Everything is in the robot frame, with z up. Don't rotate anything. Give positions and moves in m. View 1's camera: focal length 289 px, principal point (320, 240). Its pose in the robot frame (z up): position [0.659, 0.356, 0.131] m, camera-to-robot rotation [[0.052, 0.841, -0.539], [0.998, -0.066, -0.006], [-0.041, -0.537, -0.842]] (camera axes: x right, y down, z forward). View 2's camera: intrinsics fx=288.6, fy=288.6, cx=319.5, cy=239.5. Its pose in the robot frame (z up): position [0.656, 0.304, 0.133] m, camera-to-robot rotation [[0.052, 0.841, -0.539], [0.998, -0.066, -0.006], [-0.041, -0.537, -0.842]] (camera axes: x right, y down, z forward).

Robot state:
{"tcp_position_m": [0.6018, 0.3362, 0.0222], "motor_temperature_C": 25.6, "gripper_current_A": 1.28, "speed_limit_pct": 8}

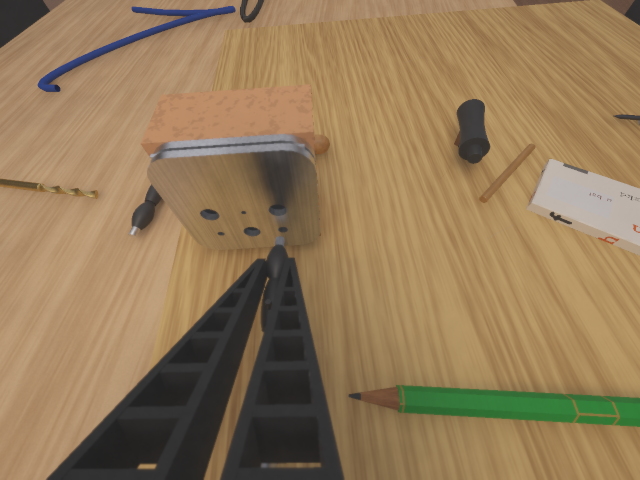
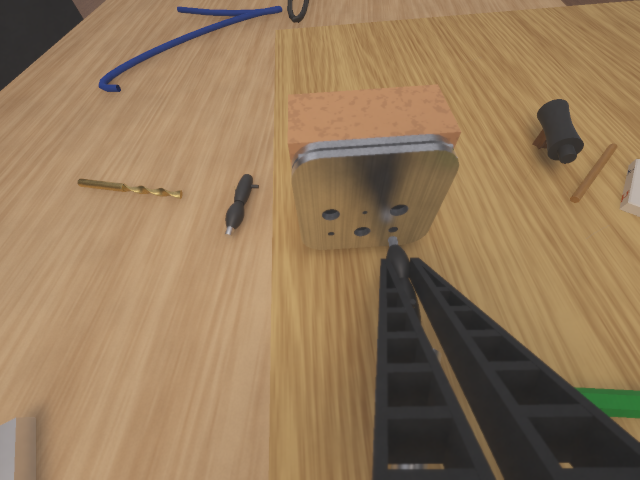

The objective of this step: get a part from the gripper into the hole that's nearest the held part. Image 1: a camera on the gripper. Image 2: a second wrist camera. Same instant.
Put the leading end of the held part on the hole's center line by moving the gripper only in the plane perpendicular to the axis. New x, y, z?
[0.6018, 0.3374, 0.0224]
